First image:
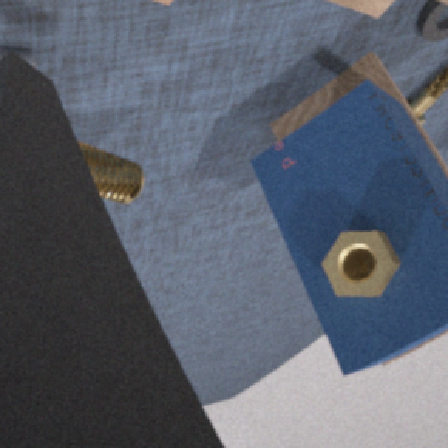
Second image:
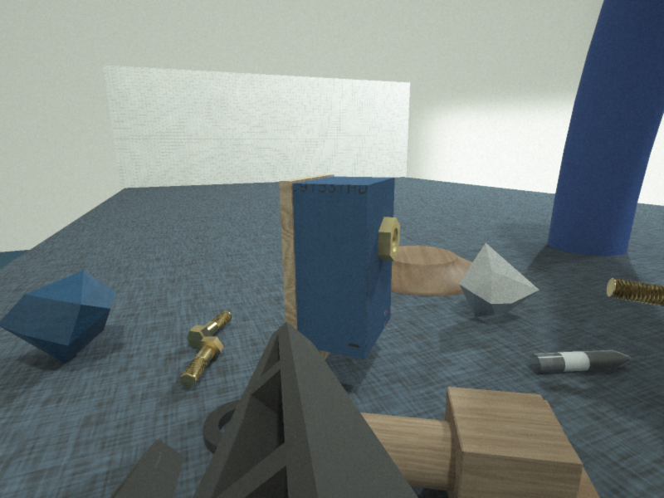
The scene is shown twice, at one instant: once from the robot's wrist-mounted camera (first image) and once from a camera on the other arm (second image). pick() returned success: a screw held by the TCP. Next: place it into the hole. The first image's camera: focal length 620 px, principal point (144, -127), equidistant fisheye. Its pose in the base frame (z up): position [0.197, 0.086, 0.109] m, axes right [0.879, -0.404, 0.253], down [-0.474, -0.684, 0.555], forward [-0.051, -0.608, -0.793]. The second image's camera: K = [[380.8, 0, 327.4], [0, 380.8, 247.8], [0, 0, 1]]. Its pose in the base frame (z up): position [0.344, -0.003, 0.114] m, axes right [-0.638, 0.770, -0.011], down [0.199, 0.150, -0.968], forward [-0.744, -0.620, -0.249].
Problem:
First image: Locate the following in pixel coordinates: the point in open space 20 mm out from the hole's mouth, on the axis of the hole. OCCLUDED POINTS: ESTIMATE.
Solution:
(326, 262)

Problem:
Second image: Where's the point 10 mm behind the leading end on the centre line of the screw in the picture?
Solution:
(640, 292)

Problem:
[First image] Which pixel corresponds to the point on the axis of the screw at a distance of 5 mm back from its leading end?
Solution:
(107, 176)

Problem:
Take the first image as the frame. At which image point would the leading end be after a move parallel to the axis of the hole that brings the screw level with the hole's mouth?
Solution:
(334, 228)

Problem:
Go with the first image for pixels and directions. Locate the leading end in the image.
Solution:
(128, 183)

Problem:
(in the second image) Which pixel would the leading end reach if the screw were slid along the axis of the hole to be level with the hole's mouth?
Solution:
(395, 264)

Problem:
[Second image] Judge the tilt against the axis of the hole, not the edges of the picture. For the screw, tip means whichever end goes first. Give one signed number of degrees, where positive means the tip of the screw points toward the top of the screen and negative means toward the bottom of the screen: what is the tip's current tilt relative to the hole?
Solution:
4

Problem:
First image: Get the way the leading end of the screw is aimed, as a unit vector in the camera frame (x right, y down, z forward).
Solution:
[0.68, 0.54, 0.50]

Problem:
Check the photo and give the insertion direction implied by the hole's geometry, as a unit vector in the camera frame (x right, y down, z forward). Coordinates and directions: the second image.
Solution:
[-0.92, -0.09, 0.38]

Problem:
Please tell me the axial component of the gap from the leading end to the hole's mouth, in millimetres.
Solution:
85.6

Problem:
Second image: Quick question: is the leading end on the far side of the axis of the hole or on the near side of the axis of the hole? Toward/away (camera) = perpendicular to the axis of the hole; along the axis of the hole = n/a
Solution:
Far side

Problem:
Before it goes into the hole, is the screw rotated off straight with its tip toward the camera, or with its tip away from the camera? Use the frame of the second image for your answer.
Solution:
It's rotated with its tip toward the camera.

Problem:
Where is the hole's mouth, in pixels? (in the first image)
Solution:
(357, 263)

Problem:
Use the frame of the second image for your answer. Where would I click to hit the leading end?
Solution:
(610, 287)

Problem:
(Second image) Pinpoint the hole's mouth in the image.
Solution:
(395, 239)

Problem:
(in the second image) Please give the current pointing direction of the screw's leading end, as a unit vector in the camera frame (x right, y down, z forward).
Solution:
[-0.93, -0.15, 0.33]

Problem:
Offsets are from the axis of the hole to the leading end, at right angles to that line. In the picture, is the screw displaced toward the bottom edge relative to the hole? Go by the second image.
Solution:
Yes

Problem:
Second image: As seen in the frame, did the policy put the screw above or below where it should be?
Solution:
Below

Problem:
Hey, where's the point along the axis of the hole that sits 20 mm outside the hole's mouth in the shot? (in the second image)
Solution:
(439, 243)

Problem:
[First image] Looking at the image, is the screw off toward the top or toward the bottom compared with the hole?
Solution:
It's off toward the top of the image.

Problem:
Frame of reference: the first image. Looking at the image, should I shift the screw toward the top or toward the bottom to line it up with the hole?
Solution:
Shift it toward the bottom of the image.
